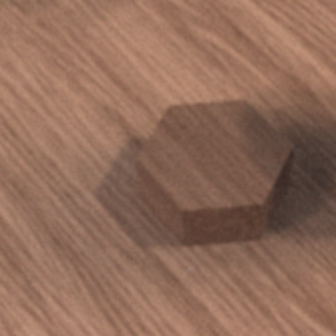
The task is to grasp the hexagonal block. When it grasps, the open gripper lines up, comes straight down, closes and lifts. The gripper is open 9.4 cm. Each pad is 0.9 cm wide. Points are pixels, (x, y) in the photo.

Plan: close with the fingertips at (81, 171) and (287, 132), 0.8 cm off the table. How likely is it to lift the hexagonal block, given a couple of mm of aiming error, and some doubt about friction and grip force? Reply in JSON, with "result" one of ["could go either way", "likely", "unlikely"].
{"result": "could go either way"}
